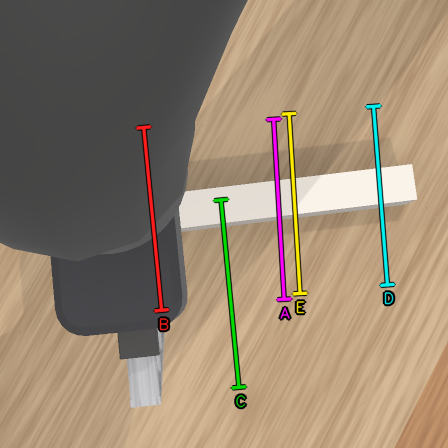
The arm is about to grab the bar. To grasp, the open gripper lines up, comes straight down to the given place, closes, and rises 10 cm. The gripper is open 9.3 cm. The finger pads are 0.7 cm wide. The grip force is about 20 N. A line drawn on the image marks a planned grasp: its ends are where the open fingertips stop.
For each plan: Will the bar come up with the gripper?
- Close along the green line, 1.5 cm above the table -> No.
